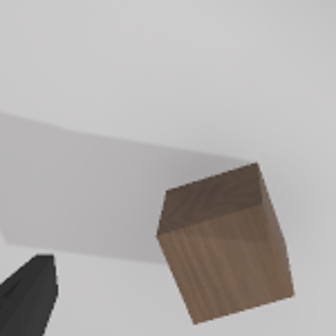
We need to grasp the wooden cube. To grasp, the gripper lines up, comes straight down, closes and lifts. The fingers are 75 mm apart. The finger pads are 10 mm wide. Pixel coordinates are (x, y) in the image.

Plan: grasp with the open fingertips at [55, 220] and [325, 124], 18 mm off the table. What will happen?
The fingers miss it, and close on air.
